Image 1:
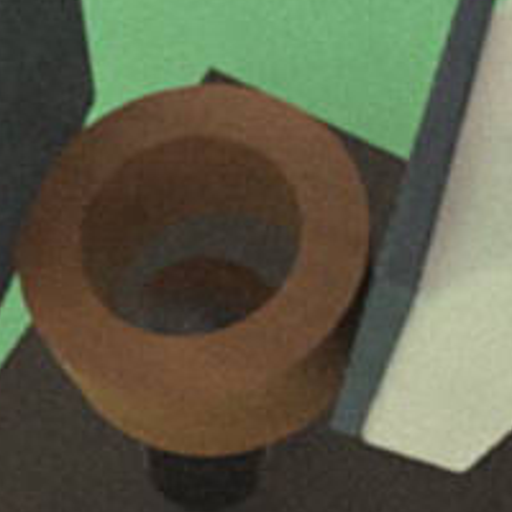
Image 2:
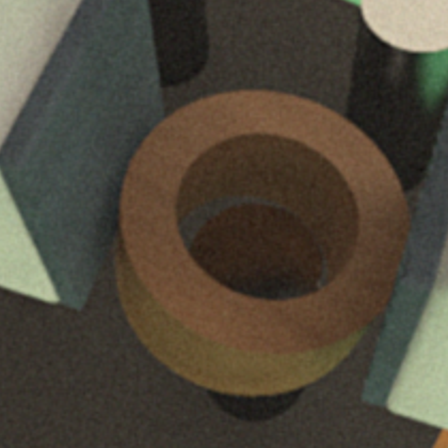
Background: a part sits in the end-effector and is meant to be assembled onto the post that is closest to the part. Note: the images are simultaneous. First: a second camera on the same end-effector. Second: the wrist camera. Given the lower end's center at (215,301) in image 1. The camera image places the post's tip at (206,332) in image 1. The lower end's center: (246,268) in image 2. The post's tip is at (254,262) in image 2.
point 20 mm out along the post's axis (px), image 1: (206,235)
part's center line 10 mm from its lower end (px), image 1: (197,252)
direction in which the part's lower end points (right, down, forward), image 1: [0.17, 0.49, 0.86]
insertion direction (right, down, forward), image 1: [0.00, 0.48, 0.88]
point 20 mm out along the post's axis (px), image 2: (254,173)
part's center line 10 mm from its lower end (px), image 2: (262,229)
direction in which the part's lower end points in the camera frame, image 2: [-0.17, 0.45, 0.88]
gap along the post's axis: 2.5 mm
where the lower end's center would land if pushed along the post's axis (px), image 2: (247,278)
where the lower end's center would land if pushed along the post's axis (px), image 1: (215,312)
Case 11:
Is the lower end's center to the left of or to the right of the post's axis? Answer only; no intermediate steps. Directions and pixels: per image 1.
right
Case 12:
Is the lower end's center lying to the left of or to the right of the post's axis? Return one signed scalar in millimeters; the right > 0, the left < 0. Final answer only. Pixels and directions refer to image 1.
0.9
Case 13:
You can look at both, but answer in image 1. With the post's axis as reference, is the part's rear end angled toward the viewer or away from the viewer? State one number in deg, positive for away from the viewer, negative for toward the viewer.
1
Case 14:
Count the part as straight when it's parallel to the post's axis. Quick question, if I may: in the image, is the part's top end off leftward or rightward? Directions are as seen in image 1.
It is off 10° leftward.
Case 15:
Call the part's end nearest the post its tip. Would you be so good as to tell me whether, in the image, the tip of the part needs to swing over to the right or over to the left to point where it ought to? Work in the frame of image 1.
It needs to swing 10° over to the left.
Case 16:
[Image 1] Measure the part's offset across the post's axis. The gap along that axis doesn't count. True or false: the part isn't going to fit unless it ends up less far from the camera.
True
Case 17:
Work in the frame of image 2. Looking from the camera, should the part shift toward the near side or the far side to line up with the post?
Far side
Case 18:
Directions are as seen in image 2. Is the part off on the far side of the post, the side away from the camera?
No
